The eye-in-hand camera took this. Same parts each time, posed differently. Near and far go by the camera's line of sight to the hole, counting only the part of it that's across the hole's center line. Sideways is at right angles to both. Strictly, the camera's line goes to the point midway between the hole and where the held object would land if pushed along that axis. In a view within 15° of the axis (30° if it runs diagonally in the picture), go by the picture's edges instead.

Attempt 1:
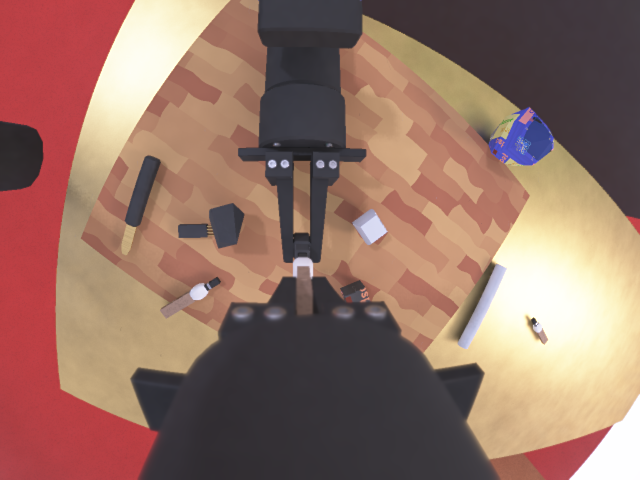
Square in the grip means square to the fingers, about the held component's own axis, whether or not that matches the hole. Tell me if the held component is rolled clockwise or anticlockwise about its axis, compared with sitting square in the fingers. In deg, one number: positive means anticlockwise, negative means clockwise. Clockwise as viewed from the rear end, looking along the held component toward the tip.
0

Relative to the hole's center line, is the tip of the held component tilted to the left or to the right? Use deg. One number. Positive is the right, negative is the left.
0

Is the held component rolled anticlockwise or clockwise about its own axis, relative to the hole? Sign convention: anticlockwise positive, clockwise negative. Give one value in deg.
0

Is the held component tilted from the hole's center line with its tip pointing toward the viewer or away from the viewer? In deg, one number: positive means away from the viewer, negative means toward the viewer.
0
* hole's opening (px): (302, 257)
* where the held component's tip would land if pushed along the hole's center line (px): (302, 257)
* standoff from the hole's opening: 1 mm

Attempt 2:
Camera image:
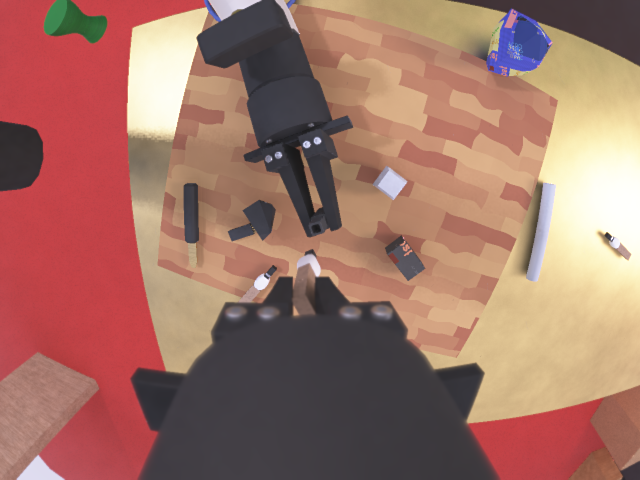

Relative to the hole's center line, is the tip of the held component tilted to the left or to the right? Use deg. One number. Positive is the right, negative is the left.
-7

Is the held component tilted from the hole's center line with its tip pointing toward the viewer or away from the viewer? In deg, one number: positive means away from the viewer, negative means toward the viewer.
7
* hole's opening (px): (316, 228)
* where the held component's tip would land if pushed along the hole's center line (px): (319, 239)
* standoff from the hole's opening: 29 mm
